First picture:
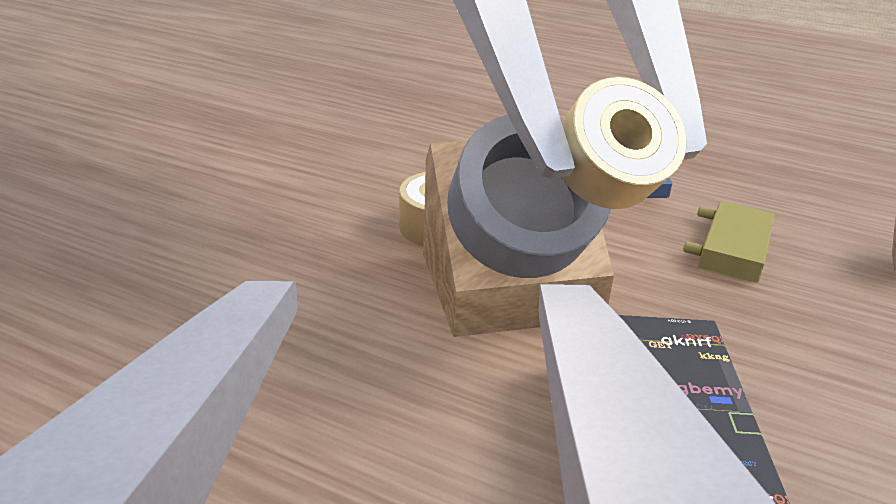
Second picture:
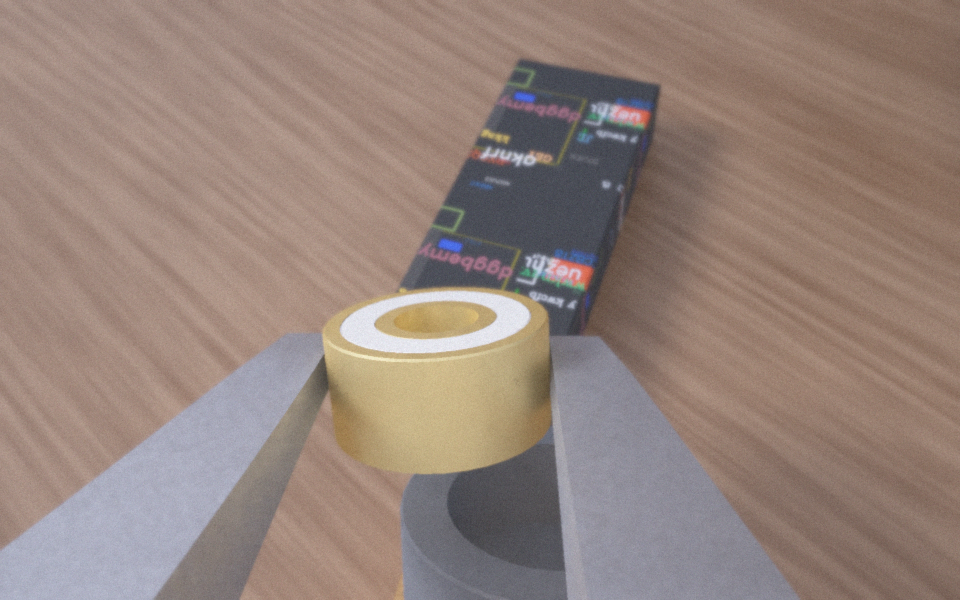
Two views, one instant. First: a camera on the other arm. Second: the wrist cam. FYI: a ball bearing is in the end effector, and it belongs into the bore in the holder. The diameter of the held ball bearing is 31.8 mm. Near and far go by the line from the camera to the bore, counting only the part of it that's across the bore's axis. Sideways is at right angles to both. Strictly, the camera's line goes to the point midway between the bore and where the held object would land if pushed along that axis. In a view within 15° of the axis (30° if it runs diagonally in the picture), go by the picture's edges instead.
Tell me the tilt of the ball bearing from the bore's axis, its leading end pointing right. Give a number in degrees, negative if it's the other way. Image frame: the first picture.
-4
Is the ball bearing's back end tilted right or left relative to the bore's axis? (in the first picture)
right
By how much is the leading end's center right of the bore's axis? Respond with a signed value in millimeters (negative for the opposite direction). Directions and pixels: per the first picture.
13
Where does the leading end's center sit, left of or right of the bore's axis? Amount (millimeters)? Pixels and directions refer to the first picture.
right, 13 mm
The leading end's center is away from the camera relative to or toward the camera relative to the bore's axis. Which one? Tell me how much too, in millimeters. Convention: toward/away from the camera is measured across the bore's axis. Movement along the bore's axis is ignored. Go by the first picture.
away, 11 mm
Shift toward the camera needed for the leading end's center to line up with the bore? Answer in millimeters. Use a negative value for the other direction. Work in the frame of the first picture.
11
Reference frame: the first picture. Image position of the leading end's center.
[606, 156]
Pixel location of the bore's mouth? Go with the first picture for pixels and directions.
[537, 180]
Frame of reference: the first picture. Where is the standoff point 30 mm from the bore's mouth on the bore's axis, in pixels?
[569, 125]
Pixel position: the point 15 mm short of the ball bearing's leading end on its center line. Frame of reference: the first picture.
[630, 130]
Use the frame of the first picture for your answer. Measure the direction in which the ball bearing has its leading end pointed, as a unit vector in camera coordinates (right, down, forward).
[-0.23, 0.35, 0.91]
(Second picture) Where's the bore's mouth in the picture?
[555, 499]
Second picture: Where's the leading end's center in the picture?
[443, 419]
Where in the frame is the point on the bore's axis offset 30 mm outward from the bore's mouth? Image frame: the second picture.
[561, 312]
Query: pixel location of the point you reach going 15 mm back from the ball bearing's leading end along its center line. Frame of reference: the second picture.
[436, 322]
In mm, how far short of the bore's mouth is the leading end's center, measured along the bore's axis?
12 mm
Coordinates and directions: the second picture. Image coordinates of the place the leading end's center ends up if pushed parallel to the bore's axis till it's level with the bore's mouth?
[445, 491]
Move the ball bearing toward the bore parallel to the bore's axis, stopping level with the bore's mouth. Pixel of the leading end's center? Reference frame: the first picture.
[591, 177]
